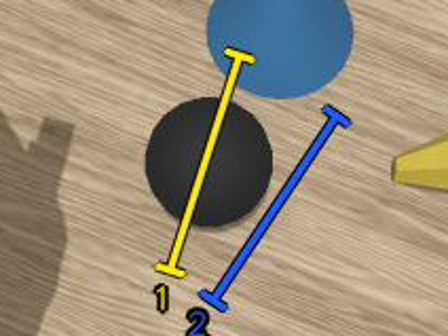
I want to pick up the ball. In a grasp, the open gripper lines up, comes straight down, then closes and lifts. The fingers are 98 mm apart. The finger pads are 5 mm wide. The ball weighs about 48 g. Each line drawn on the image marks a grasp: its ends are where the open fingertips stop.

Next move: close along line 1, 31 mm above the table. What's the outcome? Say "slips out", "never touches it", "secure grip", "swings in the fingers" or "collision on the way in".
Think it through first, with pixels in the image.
Open fingertips: (170, 270) and (239, 55)
Way in: clear.
The fingers overlap it by 23 mm from their tips.
Width at the pads: 51 mm
Once gripped, the pads press on it about 10° from head-on.
Weight: about 48 g
Center of mass: (209, 163), 1 mm horizontally from the middle of where it's gripped
The pads can hold that.
Answer: secure grip
